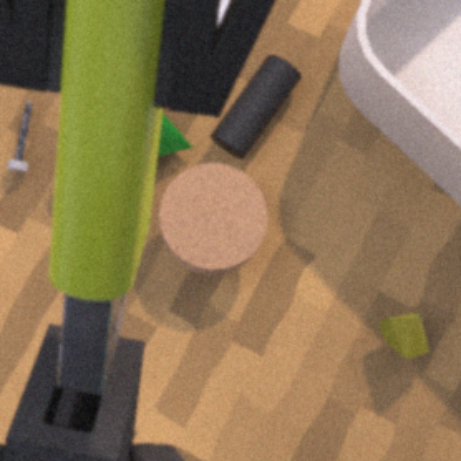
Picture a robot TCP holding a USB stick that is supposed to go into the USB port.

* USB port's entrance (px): [80, 386]
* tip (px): [91, 353]
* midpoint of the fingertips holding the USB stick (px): [111, 89]
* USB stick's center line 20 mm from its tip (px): [107, 179]
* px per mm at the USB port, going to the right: 10.0
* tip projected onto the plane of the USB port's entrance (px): [89, 377]
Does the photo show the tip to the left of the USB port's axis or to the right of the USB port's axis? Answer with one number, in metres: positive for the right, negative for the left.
0.001
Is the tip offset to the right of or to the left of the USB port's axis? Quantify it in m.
0.001 m right
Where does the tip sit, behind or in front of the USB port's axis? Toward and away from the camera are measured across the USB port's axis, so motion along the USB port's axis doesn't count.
behind
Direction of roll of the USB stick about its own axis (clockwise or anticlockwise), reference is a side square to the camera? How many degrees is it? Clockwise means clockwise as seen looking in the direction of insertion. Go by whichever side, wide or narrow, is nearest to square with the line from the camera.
7.6° clockwise
